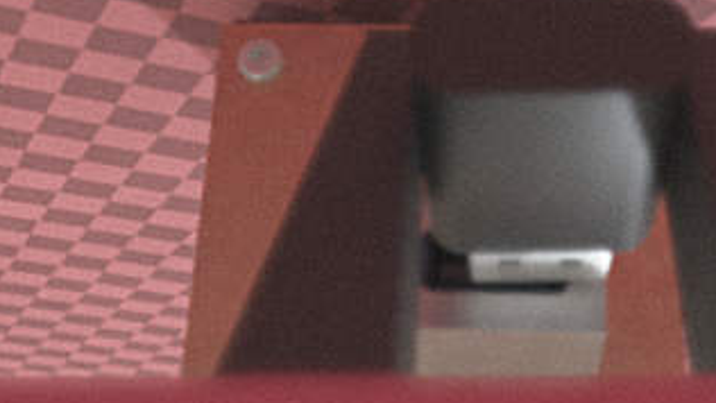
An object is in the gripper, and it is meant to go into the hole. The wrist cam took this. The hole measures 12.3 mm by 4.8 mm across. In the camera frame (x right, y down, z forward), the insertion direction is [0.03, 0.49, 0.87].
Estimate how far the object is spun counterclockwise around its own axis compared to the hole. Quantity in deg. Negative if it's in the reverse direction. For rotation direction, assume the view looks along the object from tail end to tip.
2
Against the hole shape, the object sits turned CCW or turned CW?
CCW
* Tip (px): [538, 256]
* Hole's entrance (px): [494, 261]
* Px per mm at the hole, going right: 10.9
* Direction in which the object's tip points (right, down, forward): [0.03, 0.49, 0.87]
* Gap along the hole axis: 2.1 mm
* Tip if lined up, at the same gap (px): [494, 254]
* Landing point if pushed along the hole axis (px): [537, 263]
